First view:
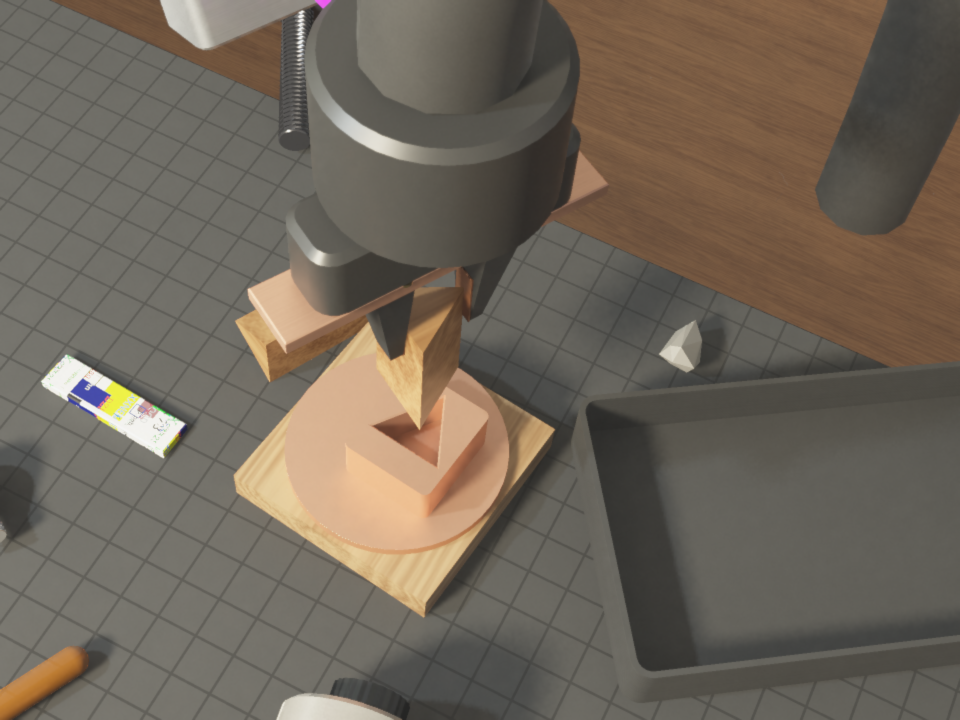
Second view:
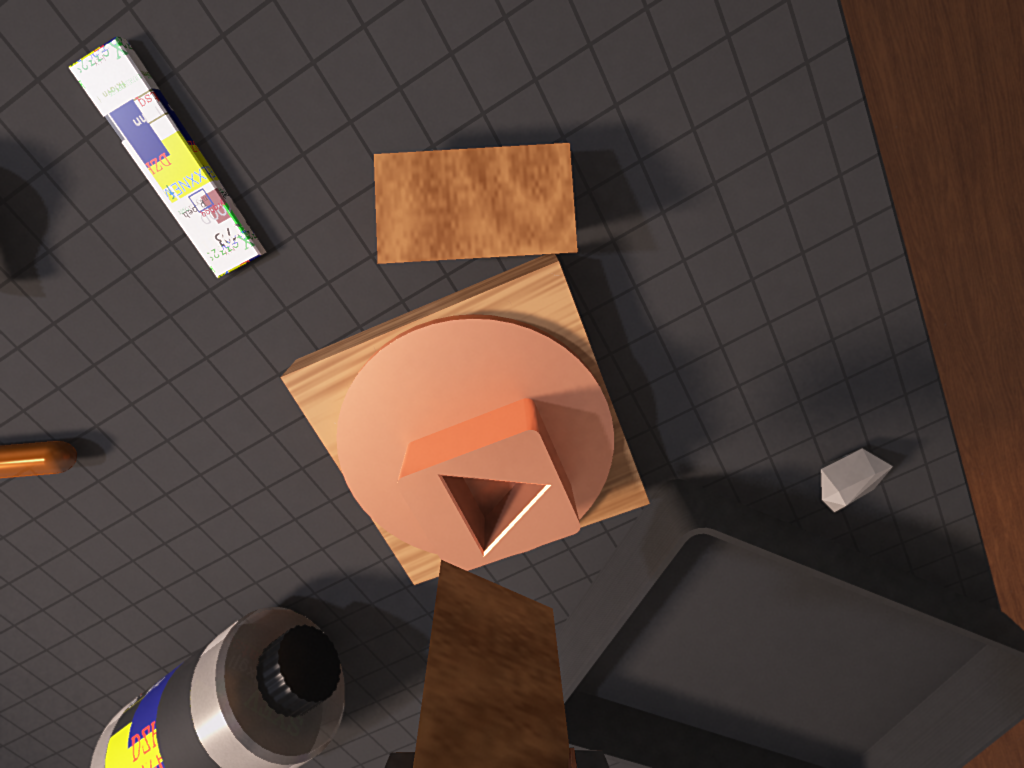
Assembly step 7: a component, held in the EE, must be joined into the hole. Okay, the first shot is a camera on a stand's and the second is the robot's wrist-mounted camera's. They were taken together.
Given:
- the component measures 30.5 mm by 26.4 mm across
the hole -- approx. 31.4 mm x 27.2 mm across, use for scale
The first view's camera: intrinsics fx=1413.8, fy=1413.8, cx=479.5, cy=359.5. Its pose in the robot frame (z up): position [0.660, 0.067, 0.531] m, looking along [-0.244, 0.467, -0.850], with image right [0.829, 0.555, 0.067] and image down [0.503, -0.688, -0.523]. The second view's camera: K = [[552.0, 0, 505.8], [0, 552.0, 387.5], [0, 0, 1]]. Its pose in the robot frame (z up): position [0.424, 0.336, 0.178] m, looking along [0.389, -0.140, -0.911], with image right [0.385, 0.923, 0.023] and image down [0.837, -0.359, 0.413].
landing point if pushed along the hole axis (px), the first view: [415, 436]
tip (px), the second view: [480, 608]
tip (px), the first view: [418, 388]
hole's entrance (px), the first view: [417, 429]
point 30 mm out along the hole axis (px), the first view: [420, 390]

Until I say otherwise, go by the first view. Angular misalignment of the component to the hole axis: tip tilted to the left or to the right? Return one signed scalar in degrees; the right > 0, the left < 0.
1

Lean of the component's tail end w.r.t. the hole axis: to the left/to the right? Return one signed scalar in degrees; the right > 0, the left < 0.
-1
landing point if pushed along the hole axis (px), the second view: [482, 512]
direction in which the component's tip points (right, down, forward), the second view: [-0.01, -0.41, 0.91]

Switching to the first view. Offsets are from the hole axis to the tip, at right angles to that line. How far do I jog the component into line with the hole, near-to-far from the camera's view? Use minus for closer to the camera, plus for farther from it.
+3.3 mm

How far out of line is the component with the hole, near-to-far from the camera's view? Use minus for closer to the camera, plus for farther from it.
-3.3 mm

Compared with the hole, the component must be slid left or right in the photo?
Right
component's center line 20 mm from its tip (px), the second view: [477, 682]
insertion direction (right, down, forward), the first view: [-0.07, 0.52, 0.85]

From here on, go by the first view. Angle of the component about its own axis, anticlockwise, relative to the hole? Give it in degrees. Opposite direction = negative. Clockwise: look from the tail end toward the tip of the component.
-23
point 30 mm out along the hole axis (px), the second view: [490, 578]
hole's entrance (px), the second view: [490, 506]
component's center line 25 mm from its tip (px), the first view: [419, 352]
